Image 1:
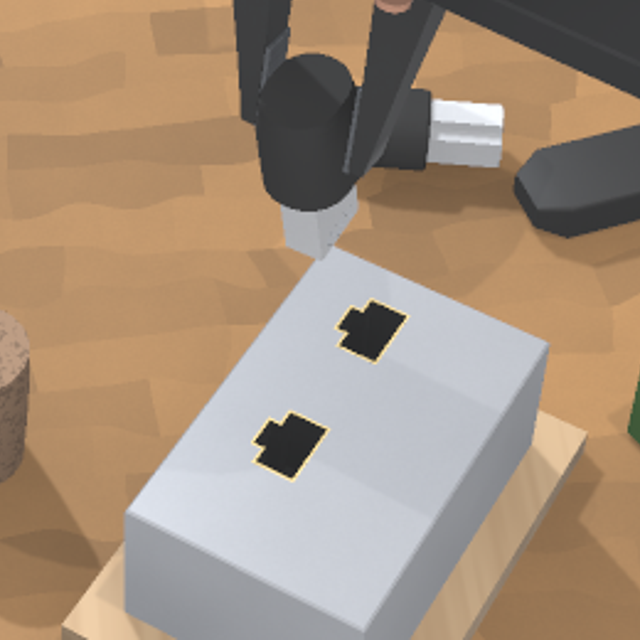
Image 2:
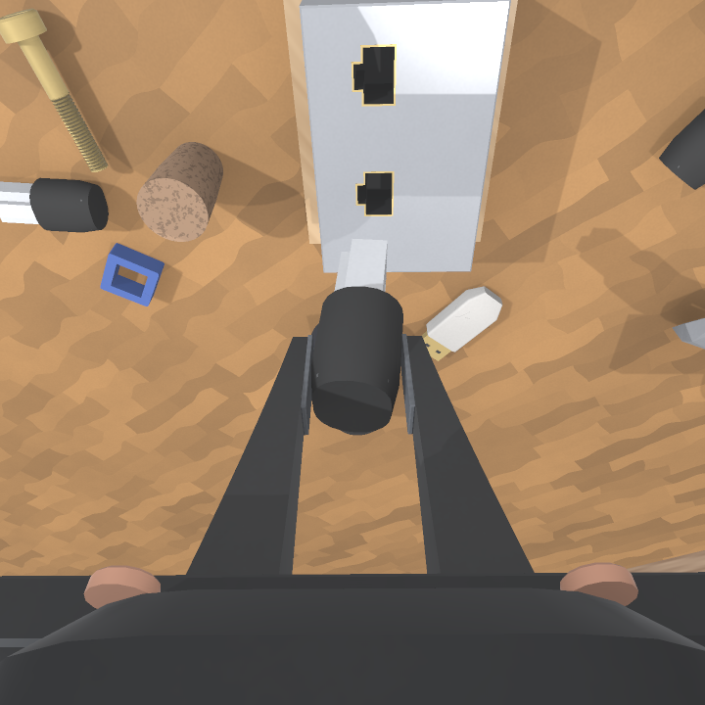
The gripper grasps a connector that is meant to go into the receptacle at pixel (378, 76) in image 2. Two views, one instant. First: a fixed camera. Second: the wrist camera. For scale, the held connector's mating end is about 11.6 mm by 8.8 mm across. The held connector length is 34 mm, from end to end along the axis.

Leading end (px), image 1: [322, 228]
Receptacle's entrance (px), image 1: [373, 330]
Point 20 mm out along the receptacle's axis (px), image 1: [381, 255]
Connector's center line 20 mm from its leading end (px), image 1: [312, 149]
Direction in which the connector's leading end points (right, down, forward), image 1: [0.08, 0.66, 0.75]
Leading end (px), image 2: [369, 261]
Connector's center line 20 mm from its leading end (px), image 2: [360, 340]
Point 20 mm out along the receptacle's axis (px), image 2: [378, 107]
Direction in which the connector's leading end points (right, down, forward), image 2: [0.10, -0.79, 0.61]
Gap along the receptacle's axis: 44.9 mm
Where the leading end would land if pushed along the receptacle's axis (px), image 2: [371, 162]
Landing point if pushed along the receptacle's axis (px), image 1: [308, 405]

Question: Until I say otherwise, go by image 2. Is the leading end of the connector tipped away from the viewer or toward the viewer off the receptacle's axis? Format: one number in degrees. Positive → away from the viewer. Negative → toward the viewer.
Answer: -8

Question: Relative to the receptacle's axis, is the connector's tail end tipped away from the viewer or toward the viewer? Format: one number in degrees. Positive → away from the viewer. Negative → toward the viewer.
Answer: 8

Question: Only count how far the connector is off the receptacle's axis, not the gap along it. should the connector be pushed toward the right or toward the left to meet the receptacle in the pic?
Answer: toward the right

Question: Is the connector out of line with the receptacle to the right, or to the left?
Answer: left

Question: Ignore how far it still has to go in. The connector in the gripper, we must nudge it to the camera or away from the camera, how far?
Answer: To the camera, 20.4 mm.

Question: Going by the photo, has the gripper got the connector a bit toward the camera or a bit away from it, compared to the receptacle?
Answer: A bit away from the camera, 20.4 mm.

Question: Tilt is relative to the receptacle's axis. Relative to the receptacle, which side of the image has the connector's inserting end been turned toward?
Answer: Right

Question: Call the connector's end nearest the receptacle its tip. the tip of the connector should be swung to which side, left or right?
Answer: left
